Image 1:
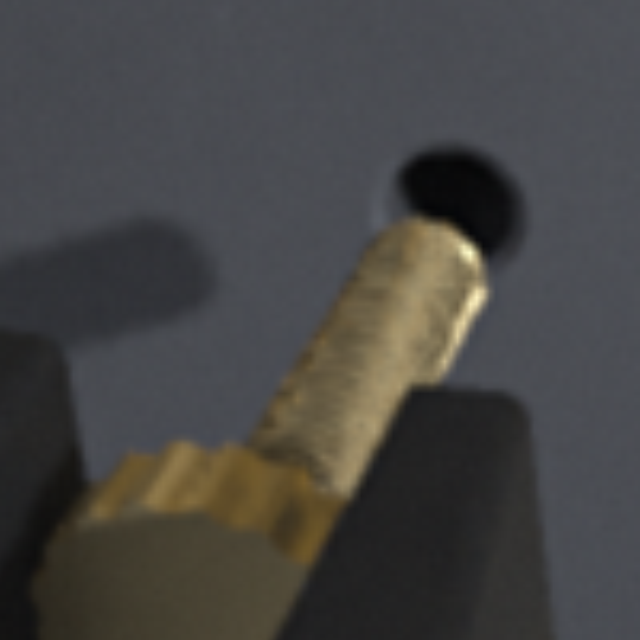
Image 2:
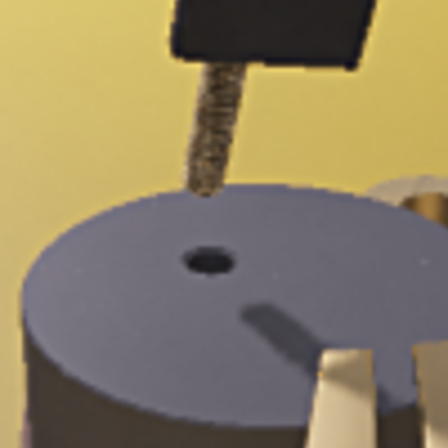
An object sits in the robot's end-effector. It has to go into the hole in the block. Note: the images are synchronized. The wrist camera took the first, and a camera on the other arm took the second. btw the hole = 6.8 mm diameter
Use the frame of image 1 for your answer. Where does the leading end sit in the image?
(425, 270)
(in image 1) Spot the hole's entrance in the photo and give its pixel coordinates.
(448, 213)
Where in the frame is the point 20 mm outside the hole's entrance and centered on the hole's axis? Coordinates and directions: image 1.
(411, 363)
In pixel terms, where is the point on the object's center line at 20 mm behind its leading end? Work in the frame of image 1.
(302, 484)
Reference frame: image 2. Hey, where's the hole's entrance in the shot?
(211, 260)
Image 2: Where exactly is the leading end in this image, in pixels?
(201, 185)
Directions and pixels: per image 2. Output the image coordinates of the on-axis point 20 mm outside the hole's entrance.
(212, 126)
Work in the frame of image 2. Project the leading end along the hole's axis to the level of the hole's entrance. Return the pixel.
(201, 260)
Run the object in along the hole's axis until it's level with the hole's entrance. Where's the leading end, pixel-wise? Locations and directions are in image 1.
(446, 190)
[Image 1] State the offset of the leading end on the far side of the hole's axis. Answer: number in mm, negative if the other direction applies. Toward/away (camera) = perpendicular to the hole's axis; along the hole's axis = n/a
-1.3
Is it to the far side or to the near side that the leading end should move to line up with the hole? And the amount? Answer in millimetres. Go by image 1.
1.3 mm to the far side
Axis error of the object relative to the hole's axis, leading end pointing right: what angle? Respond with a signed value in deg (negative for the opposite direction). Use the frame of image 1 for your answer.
+7.9
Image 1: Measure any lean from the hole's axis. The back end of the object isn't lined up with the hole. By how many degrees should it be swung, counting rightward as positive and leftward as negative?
+7.9°
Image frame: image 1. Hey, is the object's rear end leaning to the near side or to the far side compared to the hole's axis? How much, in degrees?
9.8° to the far side
